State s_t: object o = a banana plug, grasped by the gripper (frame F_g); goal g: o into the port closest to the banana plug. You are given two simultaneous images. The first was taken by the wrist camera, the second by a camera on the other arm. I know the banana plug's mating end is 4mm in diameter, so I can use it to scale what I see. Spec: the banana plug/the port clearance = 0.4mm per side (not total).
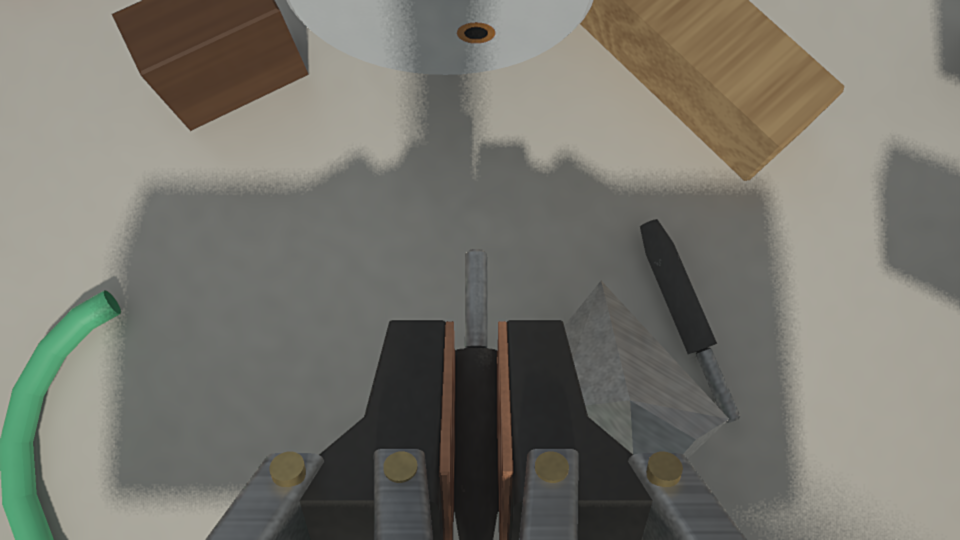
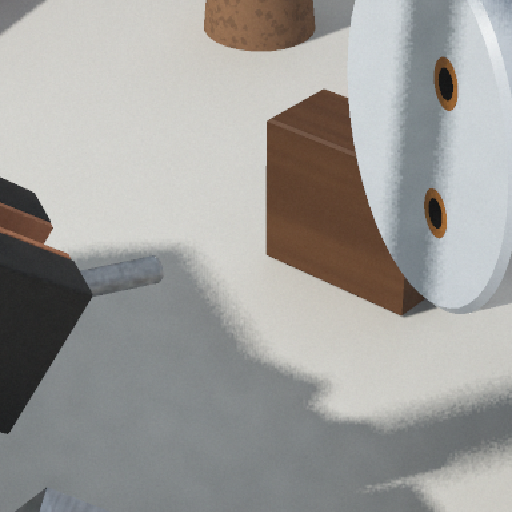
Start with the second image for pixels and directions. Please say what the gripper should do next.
It's lined up and straight, so slide it straight in.
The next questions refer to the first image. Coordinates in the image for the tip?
(476, 250)
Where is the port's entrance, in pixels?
(476, 33)
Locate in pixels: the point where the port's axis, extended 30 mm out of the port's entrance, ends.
(476, 177)
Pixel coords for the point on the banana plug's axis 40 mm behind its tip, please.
(476, 481)
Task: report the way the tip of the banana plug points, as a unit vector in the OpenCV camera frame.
[0.00, -0.97, 0.24]
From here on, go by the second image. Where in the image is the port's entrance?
(435, 213)
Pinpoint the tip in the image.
(160, 268)
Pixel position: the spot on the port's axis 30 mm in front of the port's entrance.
(252, 251)
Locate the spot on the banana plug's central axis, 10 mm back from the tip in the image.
(93, 282)
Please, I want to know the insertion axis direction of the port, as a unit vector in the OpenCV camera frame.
[0.92, -0.24, 0.30]
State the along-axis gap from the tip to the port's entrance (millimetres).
44 mm
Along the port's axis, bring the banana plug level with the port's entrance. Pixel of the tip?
(435, 211)
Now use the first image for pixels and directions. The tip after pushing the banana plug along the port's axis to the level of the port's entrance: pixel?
(476, 32)
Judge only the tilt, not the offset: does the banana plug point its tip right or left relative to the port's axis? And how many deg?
0°
